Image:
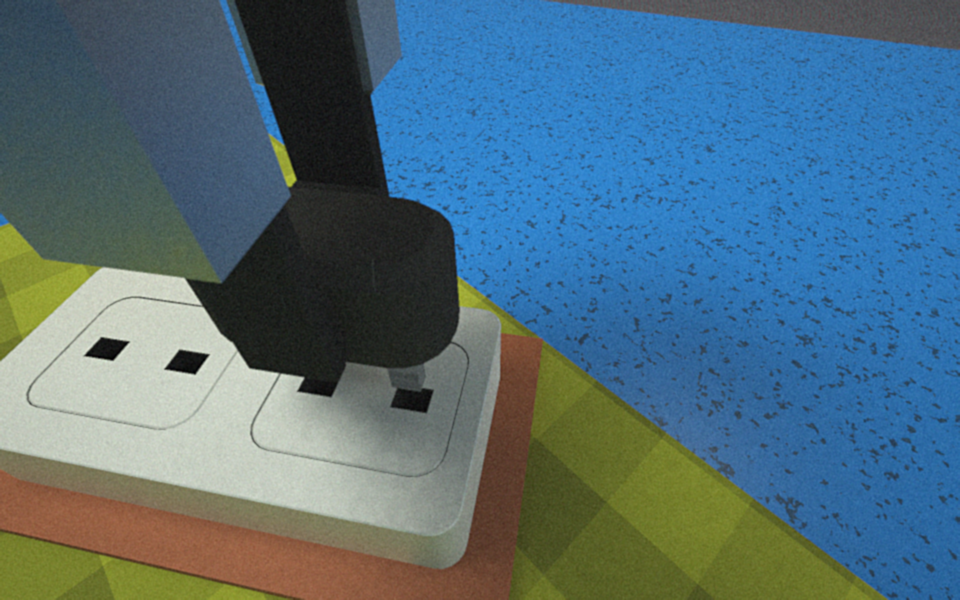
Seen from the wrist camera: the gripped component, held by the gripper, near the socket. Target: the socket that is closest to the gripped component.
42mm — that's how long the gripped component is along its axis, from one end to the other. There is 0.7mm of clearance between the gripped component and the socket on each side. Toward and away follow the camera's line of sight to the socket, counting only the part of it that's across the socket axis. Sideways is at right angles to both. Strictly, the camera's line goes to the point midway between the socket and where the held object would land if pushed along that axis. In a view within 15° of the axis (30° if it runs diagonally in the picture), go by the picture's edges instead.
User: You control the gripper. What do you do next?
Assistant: It's lined up and straight, so push it straight in.
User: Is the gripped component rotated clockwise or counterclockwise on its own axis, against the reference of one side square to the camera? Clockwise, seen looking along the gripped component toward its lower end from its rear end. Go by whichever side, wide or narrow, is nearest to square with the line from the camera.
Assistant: Clockwise
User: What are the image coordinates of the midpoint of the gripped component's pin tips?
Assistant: x=360, y=375
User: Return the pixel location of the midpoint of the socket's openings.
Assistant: x=365, y=390
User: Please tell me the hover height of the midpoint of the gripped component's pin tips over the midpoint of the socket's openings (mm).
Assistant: 5.8 mm
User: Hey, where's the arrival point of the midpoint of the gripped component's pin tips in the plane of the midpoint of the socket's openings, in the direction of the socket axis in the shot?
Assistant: x=365, y=389
